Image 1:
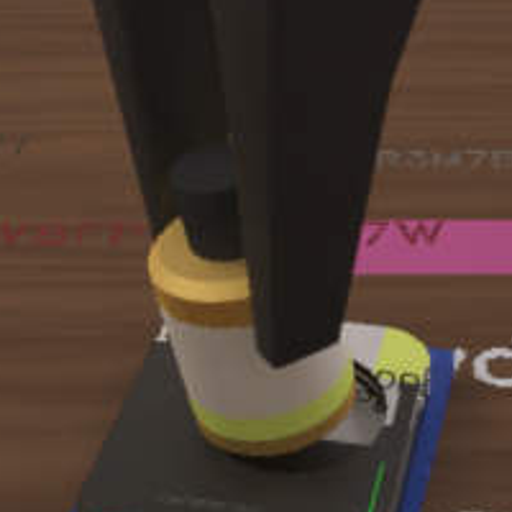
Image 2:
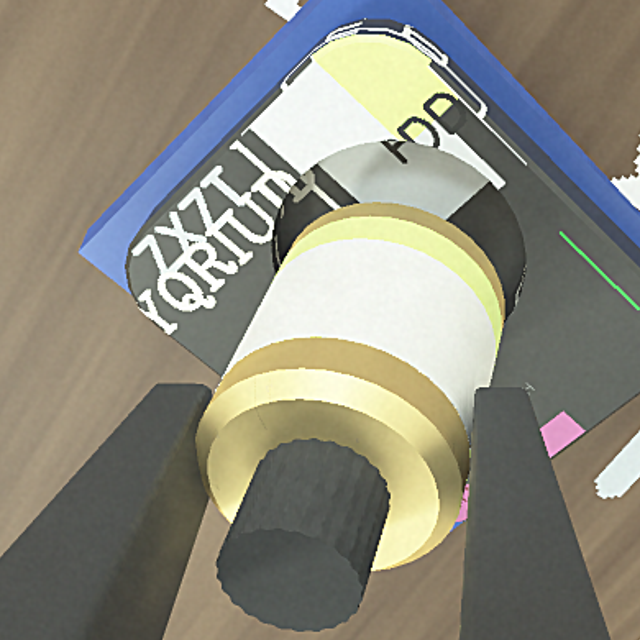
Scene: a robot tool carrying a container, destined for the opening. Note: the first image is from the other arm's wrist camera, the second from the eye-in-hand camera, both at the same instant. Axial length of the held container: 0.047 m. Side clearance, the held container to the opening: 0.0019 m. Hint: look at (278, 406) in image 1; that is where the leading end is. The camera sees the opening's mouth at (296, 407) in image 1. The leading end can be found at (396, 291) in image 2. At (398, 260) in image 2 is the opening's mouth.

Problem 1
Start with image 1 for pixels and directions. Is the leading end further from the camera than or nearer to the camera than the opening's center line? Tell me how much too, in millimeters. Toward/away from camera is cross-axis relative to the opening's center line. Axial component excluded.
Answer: nearer, 1.4 mm
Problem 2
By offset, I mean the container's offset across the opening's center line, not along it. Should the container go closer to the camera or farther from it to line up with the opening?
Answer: Farther
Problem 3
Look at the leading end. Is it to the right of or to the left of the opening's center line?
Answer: left
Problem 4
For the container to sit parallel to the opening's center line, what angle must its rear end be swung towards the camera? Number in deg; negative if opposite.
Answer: 2.3
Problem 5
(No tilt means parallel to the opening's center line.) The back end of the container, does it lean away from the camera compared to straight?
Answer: Yes
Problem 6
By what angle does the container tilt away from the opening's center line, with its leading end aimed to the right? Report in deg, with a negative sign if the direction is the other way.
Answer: 7.5
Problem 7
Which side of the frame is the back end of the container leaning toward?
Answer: Left
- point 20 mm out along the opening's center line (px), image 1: (289, 316)
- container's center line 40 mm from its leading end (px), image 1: (226, 209)
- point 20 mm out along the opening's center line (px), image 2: (378, 345)
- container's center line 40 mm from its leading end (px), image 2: (310, 525)
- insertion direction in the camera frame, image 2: [0.02, -0.51, 0.86]
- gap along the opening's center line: 1.7 mm
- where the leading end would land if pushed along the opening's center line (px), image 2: (398, 284)
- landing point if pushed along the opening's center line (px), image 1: (279, 414)
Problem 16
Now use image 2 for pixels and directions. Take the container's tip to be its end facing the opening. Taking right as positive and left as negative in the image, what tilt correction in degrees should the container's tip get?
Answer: -4.1°
